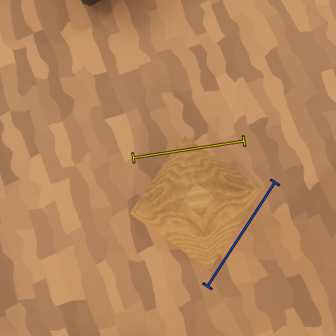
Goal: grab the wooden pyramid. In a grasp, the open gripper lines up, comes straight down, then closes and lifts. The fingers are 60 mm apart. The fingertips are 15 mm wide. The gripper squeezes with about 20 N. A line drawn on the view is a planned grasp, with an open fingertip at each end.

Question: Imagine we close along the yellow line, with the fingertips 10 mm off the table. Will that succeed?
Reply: No
